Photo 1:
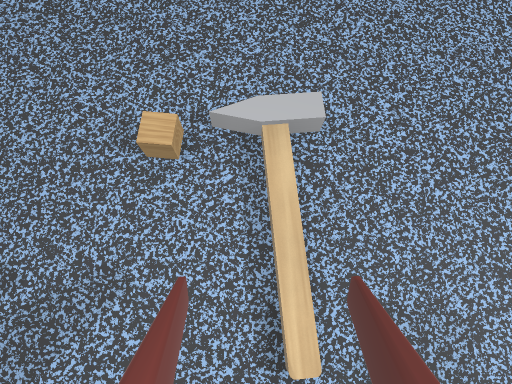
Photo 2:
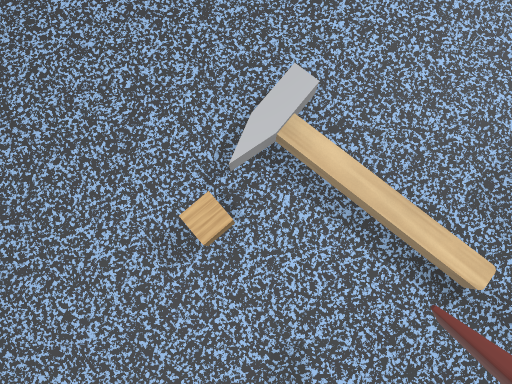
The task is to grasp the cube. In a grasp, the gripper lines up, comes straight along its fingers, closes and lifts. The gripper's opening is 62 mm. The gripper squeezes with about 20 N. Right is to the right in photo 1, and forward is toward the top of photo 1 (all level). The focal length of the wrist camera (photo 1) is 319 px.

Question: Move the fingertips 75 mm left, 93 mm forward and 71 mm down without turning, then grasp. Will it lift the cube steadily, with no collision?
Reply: No.

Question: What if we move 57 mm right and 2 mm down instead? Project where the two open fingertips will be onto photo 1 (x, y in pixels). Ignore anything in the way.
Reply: (335, 289) and (490, 288)

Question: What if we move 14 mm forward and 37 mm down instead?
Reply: (202, 260) and (324, 260)

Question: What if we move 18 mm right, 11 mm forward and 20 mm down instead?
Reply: (237, 264) and (372, 263)

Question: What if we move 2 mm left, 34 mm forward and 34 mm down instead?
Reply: (200, 219) and (320, 220)
